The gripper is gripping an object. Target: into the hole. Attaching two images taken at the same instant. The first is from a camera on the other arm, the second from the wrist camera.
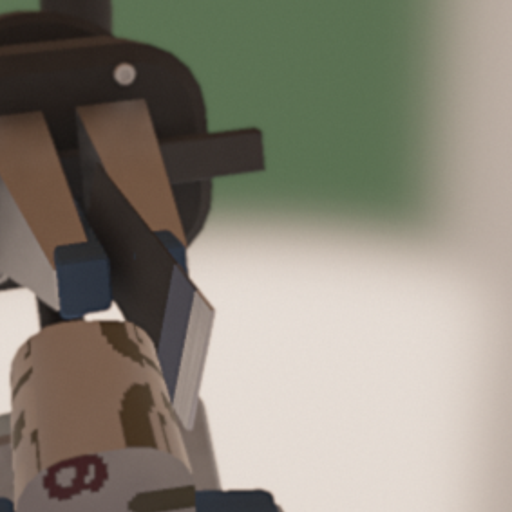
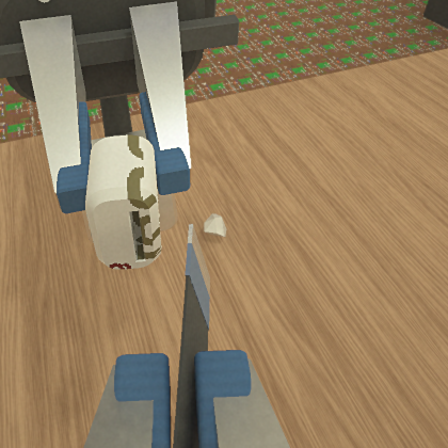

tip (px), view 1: [201, 371]
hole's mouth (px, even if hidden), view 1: [106, 407]
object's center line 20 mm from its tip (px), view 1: [138, 277]
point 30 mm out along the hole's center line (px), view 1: [73, 236]
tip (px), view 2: [200, 252]
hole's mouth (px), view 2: [137, 237]
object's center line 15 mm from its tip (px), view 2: [196, 334]
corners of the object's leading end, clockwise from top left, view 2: [188, 224], [193, 224], [210, 278], [206, 278]
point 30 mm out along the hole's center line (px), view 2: [140, 415]
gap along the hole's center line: 7.3 mm
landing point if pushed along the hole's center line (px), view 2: [195, 219]
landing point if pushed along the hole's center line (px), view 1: [220, 422]

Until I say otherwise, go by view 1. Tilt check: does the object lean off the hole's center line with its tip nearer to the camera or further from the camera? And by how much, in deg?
2° nearer

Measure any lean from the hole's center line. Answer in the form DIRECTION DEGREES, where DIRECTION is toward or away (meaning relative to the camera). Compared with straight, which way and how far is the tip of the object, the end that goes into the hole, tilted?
toward 2

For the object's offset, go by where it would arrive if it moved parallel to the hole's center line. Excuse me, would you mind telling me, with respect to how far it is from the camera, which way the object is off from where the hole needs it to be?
Too far from the camera

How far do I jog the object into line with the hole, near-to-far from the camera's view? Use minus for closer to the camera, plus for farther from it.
-6.8 mm

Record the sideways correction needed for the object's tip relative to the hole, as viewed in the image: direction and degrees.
Left, 11°

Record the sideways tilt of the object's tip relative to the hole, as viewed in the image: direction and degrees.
Right, 11°

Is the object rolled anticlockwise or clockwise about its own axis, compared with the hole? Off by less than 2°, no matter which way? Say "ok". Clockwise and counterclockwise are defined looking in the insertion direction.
anticlockwise

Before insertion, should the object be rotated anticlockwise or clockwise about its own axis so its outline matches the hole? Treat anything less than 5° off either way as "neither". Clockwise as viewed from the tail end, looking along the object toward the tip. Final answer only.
clockwise

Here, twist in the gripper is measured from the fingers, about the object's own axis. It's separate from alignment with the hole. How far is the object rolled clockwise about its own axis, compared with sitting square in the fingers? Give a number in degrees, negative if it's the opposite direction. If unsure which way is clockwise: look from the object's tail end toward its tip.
-12

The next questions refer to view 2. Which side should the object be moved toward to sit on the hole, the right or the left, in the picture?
left
